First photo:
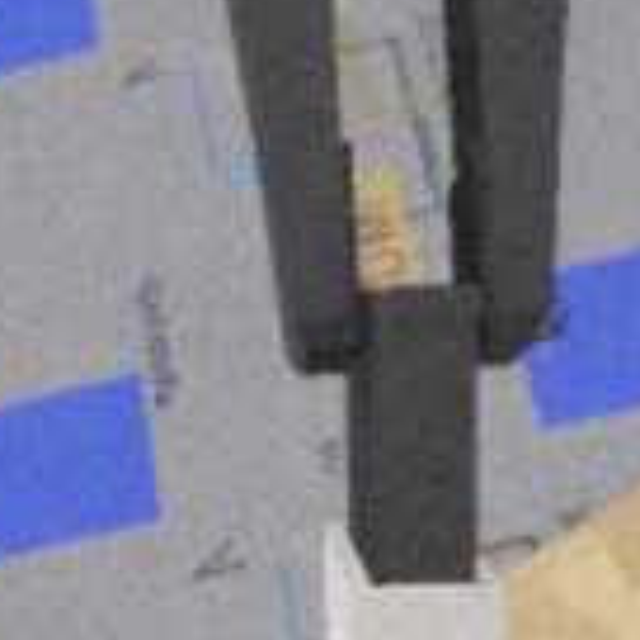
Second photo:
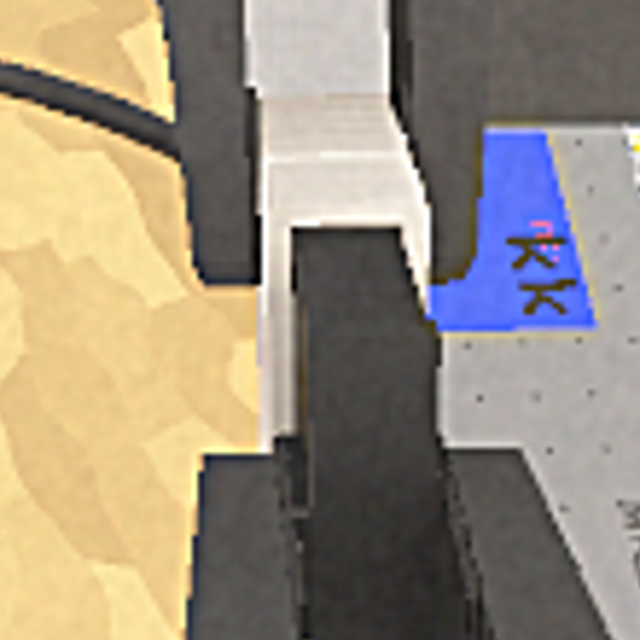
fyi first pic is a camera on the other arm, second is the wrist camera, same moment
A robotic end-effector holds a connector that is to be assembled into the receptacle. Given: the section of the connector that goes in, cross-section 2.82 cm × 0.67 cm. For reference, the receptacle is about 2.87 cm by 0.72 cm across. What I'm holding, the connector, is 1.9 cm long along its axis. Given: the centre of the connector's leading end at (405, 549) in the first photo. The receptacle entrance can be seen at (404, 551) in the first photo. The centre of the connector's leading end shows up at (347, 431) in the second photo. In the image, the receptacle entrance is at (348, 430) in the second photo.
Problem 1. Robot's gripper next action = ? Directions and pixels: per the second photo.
It's lined up and straight, so guide it straight in.
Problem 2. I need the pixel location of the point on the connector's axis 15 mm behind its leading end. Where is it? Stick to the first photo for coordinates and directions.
(403, 346)
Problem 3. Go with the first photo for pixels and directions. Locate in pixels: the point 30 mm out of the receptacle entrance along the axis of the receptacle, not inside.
(400, 138)
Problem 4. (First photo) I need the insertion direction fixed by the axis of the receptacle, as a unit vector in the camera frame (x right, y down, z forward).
[0.02, 0.99, 0.12]
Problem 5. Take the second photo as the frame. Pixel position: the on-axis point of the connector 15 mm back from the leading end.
(367, 540)
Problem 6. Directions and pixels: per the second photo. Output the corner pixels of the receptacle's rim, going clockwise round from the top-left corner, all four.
(291, 226), (405, 223), (402, 623), (295, 623)
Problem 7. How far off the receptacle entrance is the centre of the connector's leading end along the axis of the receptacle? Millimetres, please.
0.2 mm
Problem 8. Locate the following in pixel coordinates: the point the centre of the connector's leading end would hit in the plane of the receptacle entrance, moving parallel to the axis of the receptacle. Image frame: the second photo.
(347, 430)
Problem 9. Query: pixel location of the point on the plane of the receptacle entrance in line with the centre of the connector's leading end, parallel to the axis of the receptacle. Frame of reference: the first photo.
(405, 551)
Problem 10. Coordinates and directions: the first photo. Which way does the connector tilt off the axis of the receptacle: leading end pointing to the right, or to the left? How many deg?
0°
